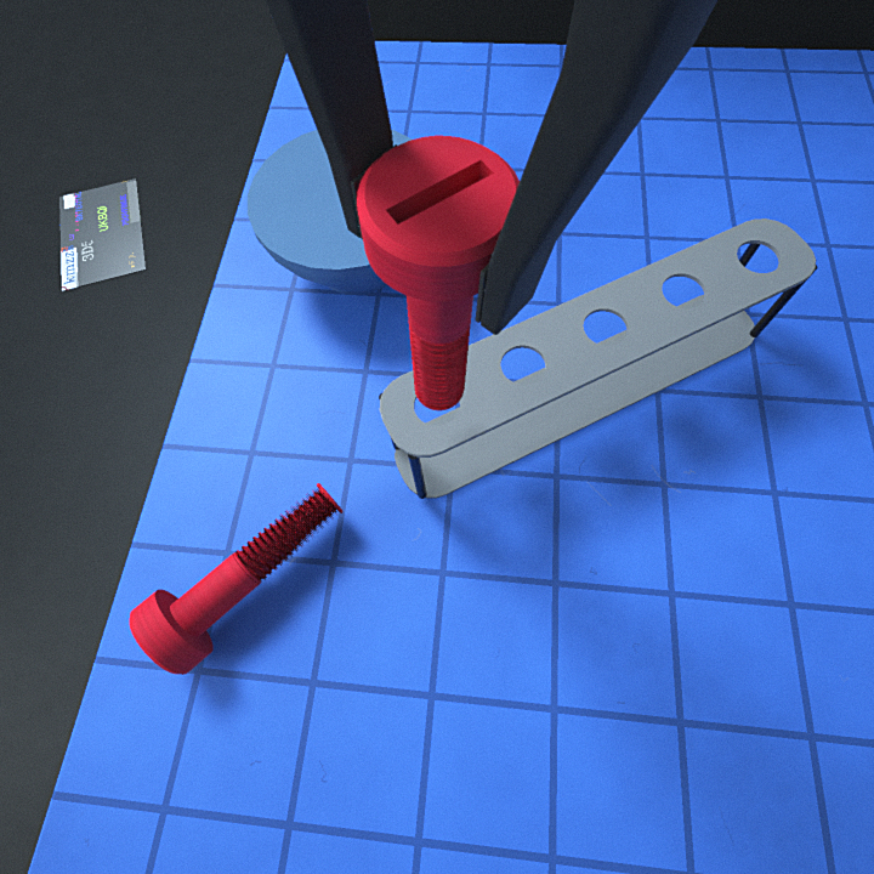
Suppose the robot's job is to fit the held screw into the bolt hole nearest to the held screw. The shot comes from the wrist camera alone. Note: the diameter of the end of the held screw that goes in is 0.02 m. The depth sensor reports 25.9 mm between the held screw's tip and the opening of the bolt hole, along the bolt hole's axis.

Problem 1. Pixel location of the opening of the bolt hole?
(436, 404)
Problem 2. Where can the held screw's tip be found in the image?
(439, 389)
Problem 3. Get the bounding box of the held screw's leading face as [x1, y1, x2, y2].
[416, 368, 462, 410]
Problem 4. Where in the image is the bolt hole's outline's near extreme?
(438, 425)
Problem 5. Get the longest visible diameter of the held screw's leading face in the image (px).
46
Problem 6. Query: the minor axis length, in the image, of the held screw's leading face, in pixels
41
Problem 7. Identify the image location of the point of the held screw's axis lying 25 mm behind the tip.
(439, 357)
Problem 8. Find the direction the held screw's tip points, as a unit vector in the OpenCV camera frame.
[0.00, 0.36, 0.93]
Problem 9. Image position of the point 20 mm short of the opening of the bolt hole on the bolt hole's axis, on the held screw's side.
(434, 382)
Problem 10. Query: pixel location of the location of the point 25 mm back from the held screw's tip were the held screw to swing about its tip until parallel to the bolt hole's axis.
(436, 355)
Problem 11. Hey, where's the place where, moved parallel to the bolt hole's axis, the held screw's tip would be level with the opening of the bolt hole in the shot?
(441, 416)
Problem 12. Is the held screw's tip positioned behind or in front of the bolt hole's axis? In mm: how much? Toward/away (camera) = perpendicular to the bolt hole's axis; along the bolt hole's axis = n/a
6.3 mm in front
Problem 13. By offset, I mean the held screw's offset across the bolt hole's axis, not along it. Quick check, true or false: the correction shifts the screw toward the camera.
False
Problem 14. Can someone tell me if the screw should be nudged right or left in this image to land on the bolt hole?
It should be nudged left.
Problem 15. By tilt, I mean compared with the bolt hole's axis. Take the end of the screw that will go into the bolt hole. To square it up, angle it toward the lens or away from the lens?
Toward the lens
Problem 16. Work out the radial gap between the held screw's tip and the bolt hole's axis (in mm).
6.5
